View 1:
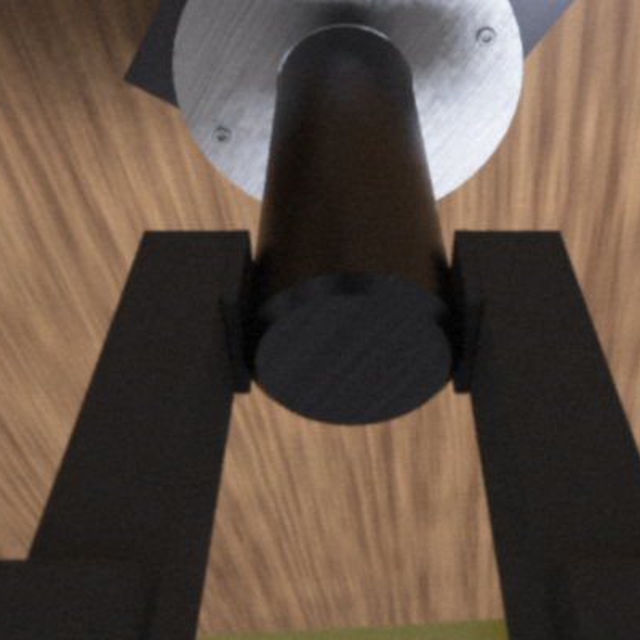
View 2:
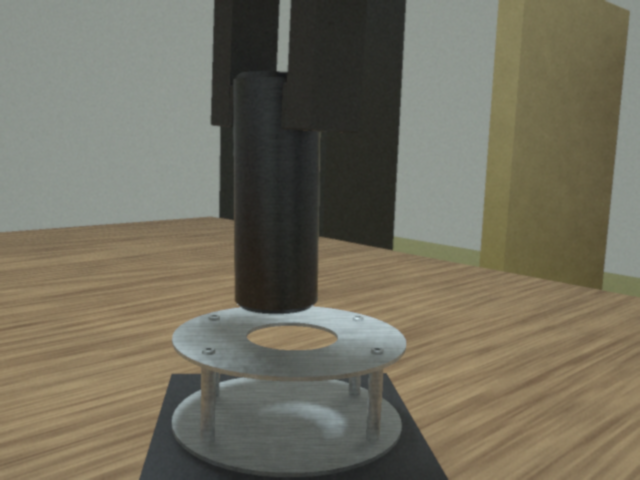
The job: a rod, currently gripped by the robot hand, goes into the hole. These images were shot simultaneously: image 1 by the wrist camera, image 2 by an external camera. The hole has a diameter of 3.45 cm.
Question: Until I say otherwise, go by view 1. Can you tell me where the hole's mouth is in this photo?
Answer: (344, 88)
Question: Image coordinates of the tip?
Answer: (344, 85)
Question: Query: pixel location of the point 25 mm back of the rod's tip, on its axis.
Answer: (346, 143)
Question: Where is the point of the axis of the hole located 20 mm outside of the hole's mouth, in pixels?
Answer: (345, 130)
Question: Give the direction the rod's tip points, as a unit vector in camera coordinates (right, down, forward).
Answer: [-0.02, -0.58, 0.81]
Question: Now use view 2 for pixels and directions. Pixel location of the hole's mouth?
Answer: (292, 335)
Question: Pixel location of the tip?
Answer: (276, 304)
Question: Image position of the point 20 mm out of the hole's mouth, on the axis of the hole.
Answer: (293, 283)
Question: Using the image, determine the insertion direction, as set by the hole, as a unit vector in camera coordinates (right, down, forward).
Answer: [-0.04, 0.99, 0.15]
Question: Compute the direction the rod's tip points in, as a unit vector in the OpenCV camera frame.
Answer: [-0.01, 0.99, 0.15]
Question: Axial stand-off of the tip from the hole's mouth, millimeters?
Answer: 12.9 mm
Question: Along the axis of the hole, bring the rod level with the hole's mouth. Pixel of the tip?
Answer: (275, 338)
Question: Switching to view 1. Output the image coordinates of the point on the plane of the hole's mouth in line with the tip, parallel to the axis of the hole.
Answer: (344, 60)
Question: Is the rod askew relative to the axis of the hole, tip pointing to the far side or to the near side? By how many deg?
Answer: far side, 1°
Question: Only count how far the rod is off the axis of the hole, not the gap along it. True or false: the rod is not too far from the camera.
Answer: True
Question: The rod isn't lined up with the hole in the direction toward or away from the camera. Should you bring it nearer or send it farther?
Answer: Farther
